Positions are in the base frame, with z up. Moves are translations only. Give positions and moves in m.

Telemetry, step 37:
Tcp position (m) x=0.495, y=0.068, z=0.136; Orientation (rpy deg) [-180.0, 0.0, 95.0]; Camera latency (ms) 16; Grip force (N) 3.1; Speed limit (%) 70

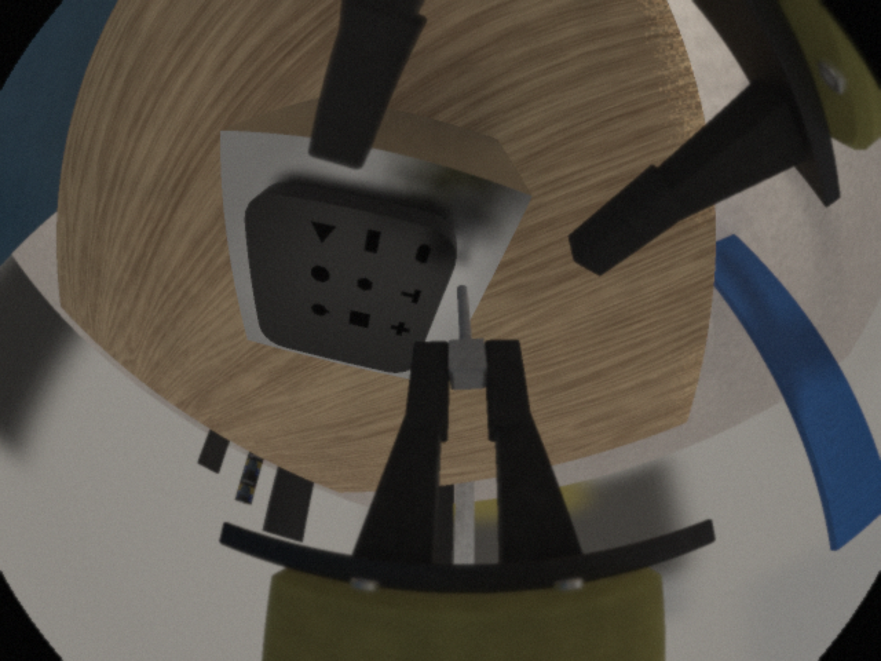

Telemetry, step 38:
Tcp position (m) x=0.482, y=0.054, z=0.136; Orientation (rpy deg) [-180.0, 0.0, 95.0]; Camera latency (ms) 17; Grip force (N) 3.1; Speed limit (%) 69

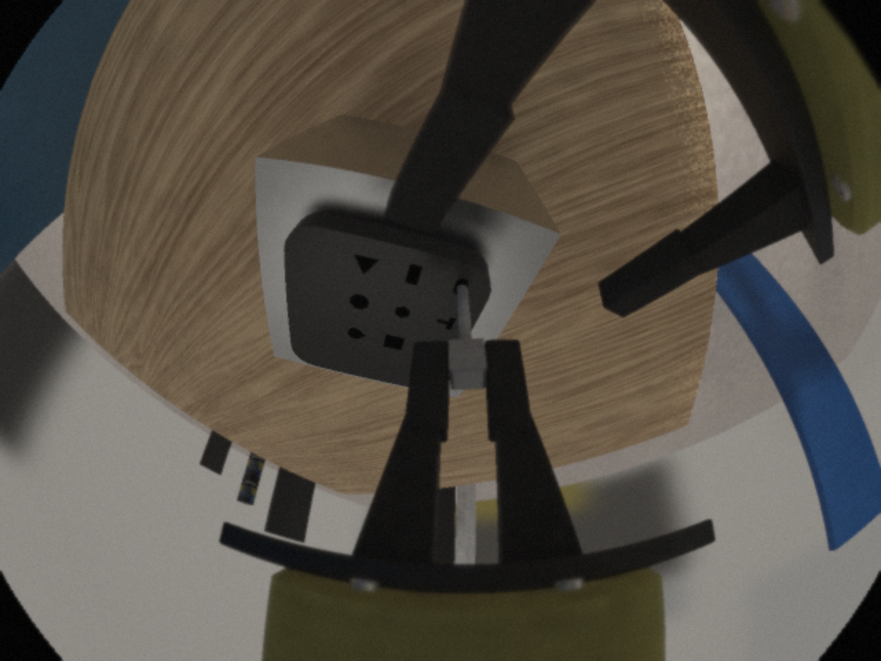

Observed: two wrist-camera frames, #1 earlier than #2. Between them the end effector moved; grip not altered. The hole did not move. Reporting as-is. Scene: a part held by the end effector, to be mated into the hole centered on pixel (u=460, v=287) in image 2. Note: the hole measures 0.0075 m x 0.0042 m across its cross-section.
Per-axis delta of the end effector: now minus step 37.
x=-0.013, y=-0.014, z=0.000

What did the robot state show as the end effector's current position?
x=0.482, y=0.054, z=0.136
